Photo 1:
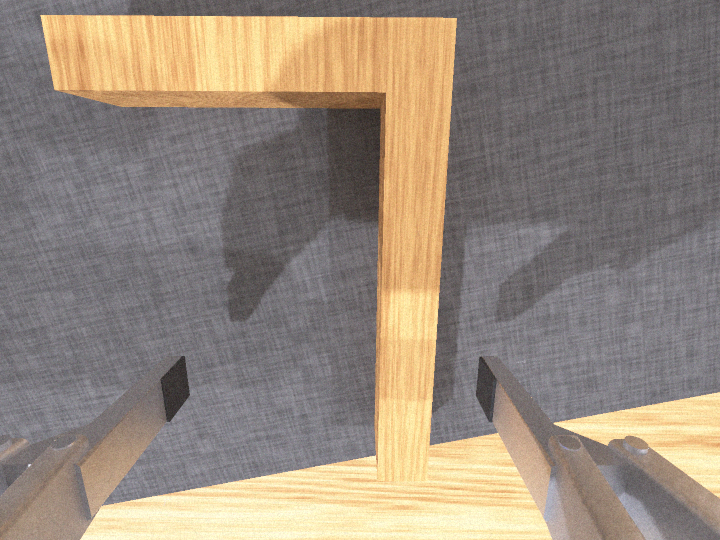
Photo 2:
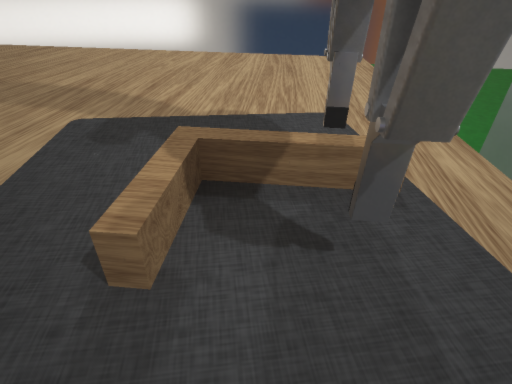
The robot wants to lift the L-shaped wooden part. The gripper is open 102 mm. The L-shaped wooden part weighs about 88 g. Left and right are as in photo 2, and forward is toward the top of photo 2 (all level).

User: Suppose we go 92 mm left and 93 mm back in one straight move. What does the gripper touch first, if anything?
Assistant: The L-shaped wooden part
